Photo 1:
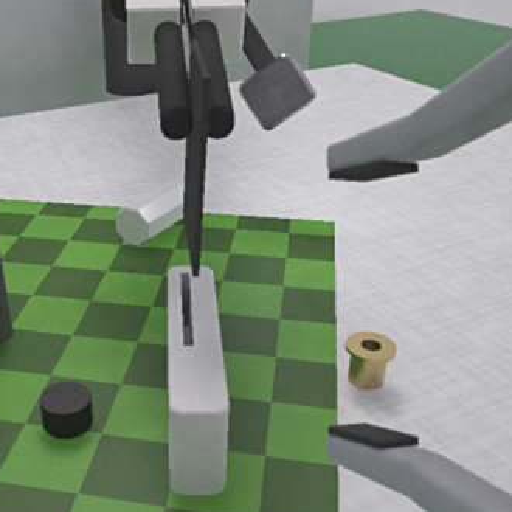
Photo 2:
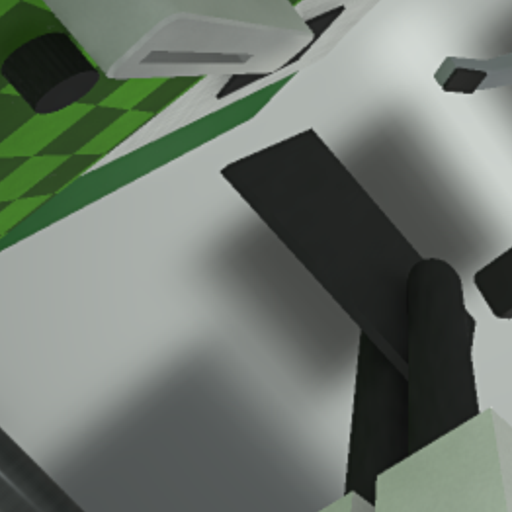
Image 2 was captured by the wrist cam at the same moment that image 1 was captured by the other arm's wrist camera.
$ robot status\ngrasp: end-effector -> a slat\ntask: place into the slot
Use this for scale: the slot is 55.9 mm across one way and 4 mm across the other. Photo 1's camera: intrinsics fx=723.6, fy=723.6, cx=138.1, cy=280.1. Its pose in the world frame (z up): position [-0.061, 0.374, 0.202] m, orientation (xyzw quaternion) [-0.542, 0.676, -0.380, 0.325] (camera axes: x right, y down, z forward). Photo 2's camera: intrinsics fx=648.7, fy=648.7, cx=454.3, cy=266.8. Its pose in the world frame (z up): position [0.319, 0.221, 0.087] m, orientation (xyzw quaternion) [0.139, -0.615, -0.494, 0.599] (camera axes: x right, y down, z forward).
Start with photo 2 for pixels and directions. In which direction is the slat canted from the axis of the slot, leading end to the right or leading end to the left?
left

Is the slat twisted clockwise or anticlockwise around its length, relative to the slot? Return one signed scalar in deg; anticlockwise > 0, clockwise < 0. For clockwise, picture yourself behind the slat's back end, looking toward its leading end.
3

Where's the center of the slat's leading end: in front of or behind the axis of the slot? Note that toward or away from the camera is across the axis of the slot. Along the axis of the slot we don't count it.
in front

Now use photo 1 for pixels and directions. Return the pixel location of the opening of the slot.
(186, 306)

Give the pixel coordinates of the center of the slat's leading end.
(190, 242)

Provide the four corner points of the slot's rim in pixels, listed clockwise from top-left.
(180, 272), (189, 272), (194, 346), (183, 346)

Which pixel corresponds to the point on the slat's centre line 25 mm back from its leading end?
(193, 183)

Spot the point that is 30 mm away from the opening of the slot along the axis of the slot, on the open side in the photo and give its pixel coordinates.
(186, 239)

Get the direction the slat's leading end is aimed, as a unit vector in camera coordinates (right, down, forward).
[-0.01, 0.86, 0.51]

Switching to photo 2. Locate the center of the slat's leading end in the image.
(273, 146)

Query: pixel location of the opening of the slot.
(206, 58)

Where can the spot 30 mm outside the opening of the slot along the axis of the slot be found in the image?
(289, 161)

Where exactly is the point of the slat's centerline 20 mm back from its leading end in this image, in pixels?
(330, 211)

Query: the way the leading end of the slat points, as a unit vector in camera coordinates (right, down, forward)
[-0.63, -0.75, -0.20]

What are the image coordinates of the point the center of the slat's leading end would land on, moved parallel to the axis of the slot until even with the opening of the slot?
(198, 53)

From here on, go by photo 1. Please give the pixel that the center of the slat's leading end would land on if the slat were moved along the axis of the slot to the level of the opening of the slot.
(189, 297)
